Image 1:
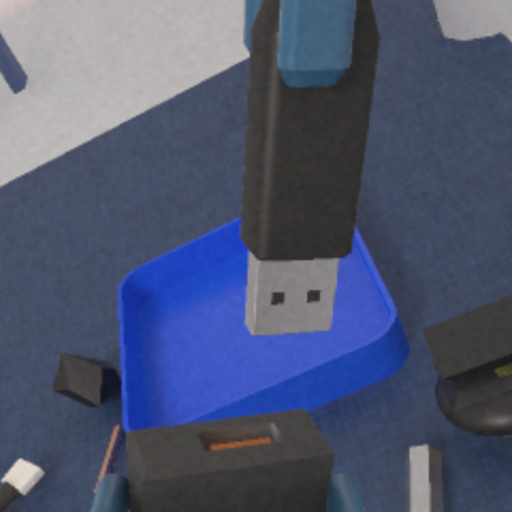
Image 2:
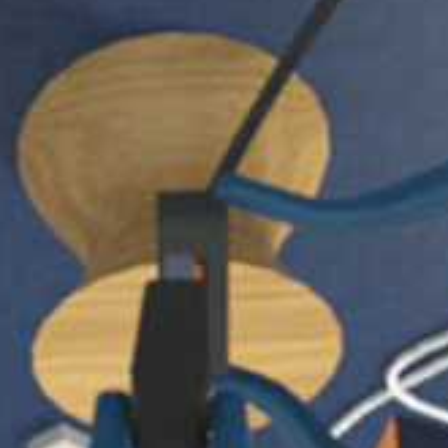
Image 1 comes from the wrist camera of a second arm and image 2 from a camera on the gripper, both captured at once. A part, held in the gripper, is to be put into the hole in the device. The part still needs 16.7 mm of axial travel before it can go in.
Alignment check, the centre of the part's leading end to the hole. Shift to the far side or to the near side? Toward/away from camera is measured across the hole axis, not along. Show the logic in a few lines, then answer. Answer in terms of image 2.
Image 2: leading end at [179, 291], hole at [193, 292]
Image 1: leading end at [287, 327], hole at [239, 436]
Let g be the gap along the axis, d the offset away from image 2's camera, and s the offset to the right in image 2
s ≈ -2.3 mm
In image 2 it looks -0.3 mm out along the axis: 0.39 g + 0.92 d + 0.02 s = -0.3
In image 1 it looks 16.4 mm out along the axis: 0.81 g - 0.21 d - 0.54 s = 16.4
Solving: g = 16.8 mm, d = -7.4 mm
Final answer: far side
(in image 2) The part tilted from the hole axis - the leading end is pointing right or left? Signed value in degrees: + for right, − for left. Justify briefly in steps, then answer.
Leading end at [179, 291]
30 mm back along its center line: [172, 377]
If it were straight, that would be at [183, 380]
The difference has a component of 10.8 px left
At about 7.67 px/mm, that's 10.8 / 7.67 = 1.4 mm
Its tail end leans asin(1.4 / 30) = 3° that way, so its leading end points right
Final answer: 3
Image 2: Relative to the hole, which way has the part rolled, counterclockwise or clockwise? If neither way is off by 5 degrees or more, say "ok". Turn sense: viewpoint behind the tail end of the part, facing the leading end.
ok
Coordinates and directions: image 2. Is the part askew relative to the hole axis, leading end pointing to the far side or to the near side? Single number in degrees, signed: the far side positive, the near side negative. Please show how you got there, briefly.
Leading end at [179, 291]
30 mm back along its center line: [172, 377]
If it were straight, that would be at [183, 380]
The difference has a component of 3.2 px to the near side
At about 6.84 px/mm, that's 3.2 / 6.84 = 0.5 mm
Its tail end leans asin(0.5 / 30) = 1° that way, so its leading end points to the far side
Final answer: 1
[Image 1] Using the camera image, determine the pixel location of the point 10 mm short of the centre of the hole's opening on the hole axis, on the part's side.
[243, 381]
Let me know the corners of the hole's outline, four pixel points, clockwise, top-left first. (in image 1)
[196, 432], [273, 422], [283, 440], [204, 451]
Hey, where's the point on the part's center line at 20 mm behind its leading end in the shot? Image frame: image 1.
[300, 189]
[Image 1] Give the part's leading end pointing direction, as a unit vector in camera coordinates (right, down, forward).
[-0.04, 0.83, 0.55]
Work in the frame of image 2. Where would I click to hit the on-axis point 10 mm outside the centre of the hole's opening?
[195, 315]
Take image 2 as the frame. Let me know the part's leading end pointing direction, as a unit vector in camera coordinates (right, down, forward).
[0.03, -0.43, 0.90]
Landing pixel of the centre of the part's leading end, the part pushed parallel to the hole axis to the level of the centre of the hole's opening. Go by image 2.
[178, 253]
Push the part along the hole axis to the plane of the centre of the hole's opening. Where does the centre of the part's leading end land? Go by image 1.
[278, 421]
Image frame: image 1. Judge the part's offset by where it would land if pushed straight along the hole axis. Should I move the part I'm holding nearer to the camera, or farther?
I should move it nearer.
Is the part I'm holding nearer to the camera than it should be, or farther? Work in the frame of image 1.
It's farther than it should be.
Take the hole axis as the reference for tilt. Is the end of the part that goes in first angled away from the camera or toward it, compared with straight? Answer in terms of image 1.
toward
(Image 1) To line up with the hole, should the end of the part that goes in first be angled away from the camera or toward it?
away
